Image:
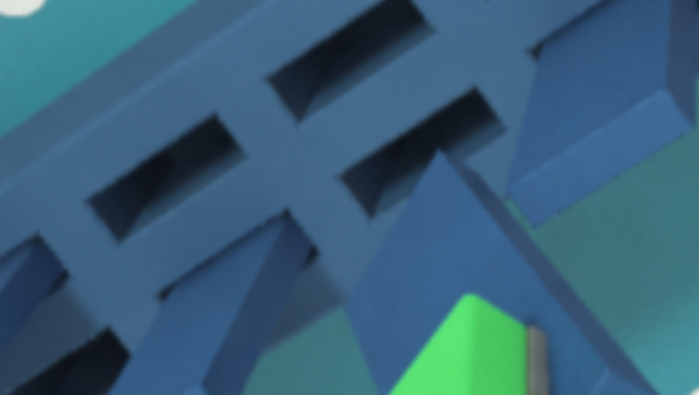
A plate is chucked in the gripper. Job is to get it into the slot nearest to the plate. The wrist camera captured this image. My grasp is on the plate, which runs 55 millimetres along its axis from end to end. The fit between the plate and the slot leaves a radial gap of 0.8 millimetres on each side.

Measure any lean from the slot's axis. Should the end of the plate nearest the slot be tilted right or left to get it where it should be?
right
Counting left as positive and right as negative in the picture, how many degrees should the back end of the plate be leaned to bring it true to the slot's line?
15°
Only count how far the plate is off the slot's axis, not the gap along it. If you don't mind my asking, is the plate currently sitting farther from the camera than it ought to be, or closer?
closer
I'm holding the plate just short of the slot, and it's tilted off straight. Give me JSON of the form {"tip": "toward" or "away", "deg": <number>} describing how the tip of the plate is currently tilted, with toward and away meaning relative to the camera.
{"tip": "away", "deg": 15}
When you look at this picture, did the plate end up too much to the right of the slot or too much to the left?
right
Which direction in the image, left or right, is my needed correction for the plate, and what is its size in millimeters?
Left, 1.7 mm
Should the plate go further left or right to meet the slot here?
left
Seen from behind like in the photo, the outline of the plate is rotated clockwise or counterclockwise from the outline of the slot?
counterclockwise
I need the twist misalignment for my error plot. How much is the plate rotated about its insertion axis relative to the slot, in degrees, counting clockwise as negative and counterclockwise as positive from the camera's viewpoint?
21°
